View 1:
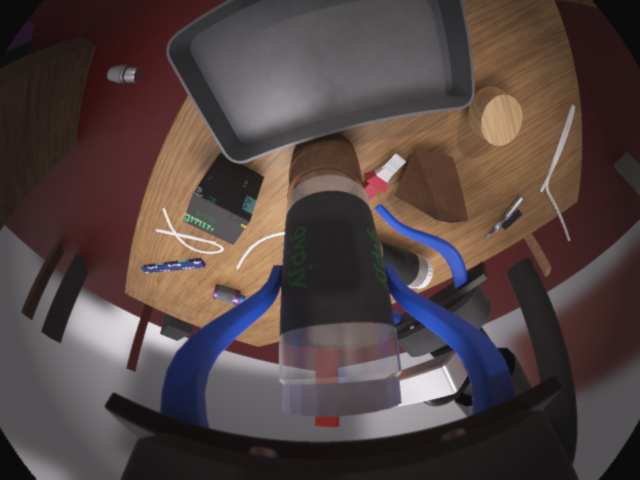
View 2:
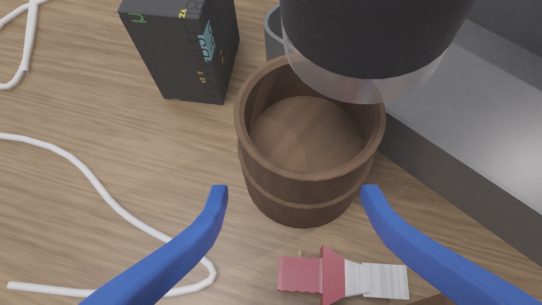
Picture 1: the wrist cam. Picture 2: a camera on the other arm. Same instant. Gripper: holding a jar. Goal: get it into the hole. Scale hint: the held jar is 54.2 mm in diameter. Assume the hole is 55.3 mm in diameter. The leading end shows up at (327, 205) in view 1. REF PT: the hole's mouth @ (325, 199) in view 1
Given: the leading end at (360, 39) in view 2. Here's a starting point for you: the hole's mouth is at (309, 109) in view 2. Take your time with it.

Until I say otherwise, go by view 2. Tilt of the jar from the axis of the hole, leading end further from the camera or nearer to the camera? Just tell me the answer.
further

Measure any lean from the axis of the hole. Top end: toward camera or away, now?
toward

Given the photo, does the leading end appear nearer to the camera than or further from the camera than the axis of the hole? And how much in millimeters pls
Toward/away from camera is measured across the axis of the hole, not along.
further, 12.7 mm

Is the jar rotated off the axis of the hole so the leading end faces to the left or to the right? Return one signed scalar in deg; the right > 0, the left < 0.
+2.3

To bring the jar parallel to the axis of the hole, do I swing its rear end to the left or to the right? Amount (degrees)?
right, 2.3 degrees
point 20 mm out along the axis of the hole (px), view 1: (326, 215)
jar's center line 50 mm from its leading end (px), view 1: (333, 272)
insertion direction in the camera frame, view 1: [0.00, -0.76, 0.65]
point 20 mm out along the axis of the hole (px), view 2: (312, 80)
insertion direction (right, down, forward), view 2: [0.03, 0.43, 0.90]
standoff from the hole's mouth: 30.5 mm
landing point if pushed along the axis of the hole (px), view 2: (346, 90)
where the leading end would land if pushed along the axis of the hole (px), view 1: (326, 180)
